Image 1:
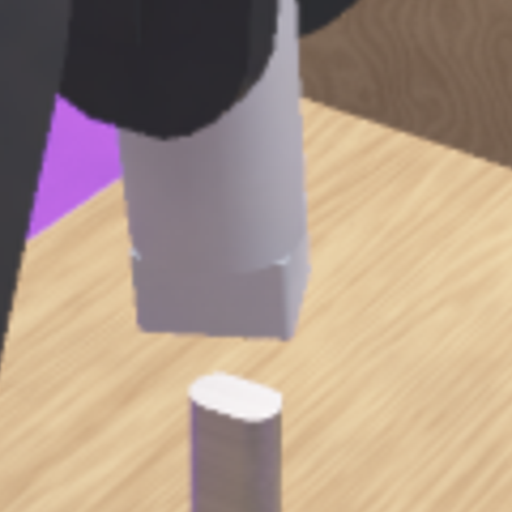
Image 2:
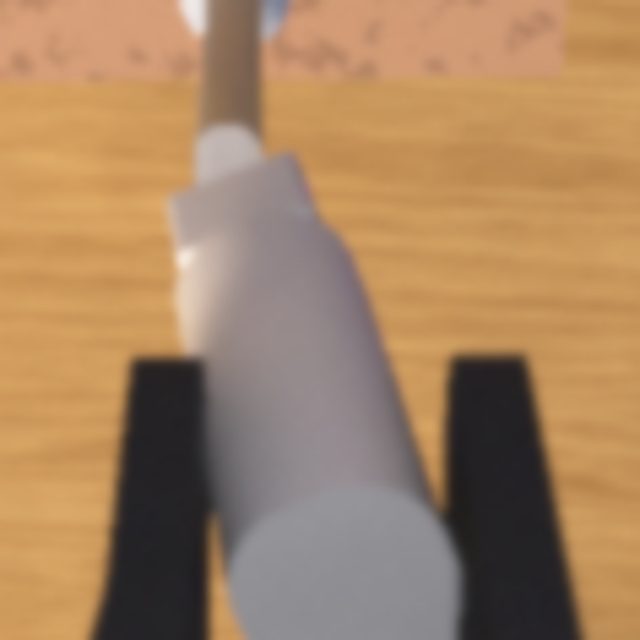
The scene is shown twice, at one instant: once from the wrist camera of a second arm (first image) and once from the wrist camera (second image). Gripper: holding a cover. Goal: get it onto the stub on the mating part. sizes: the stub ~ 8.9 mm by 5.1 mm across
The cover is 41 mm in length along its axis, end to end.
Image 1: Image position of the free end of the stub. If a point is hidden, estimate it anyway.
(235, 396)
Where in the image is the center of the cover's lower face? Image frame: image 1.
(225, 300)
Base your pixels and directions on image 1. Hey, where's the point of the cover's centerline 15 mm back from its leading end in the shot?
(213, 164)
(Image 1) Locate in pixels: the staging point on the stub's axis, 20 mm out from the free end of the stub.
(235, 207)
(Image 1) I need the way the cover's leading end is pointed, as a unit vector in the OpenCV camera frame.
[0.01, 0.87, 0.49]
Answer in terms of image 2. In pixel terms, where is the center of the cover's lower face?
(260, 249)
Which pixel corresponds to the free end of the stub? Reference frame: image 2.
(229, 177)
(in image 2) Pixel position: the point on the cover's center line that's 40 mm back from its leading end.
(347, 589)
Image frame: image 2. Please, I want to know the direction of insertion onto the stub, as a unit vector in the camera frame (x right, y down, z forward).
[-0.02, -0.56, 0.83]
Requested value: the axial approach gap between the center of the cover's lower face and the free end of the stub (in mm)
12 mm
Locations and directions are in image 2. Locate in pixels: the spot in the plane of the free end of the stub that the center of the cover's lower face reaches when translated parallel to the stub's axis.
(260, 172)
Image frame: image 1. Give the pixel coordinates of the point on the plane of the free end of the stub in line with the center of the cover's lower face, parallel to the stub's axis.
(226, 412)
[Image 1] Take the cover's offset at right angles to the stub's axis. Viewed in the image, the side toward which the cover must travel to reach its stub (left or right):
Right
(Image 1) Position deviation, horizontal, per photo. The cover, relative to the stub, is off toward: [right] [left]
Left
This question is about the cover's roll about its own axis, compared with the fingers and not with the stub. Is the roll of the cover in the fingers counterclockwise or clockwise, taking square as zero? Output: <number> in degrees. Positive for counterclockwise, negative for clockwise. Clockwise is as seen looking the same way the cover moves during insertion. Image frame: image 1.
19
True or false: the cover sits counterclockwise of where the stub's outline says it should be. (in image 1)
True.
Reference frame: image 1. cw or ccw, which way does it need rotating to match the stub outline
cw
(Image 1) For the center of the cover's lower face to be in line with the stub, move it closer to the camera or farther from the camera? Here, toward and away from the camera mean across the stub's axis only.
Farther
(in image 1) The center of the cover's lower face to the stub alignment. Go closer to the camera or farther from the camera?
Farther
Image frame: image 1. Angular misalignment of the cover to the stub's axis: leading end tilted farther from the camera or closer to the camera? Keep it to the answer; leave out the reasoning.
Farther
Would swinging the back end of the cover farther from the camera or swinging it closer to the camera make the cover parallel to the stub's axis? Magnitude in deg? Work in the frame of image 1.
Farther, 6°
